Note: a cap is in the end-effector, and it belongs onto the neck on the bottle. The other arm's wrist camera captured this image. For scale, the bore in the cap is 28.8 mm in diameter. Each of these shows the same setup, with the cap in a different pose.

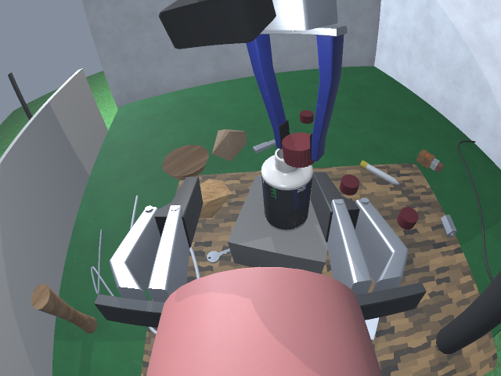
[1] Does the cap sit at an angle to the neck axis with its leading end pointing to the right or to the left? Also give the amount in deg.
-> right, 5 degrees
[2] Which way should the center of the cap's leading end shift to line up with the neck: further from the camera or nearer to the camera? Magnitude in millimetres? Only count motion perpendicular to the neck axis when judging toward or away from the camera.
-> further, 11.2 mm
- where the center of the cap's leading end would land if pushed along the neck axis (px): [299, 160]
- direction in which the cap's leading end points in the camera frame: [0.15, 0.74, 0.65]

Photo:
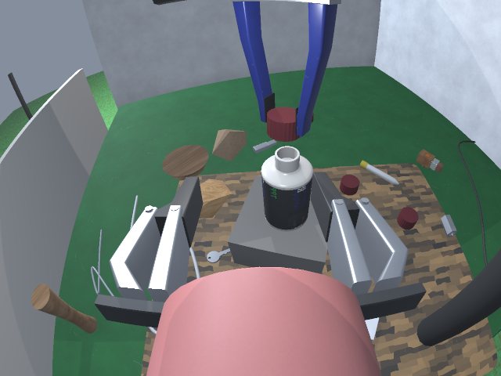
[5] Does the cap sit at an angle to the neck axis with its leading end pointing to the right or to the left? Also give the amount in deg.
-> left, 3 degrees
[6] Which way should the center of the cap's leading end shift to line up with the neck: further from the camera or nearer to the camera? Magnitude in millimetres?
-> further, 5.1 mm
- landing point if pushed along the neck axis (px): [284, 156]
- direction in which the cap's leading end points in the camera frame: [0.03, 0.74, 0.67]

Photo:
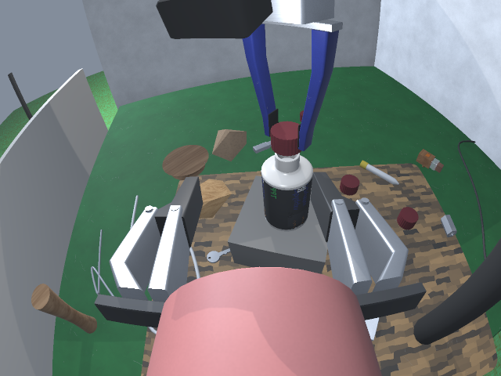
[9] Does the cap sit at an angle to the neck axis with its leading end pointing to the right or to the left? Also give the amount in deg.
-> 0 degrees
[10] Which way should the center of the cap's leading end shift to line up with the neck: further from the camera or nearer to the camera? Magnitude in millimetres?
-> 0.0 mm
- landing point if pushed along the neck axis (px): [287, 153]
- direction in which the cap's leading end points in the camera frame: [0.08, 0.70, 0.71]
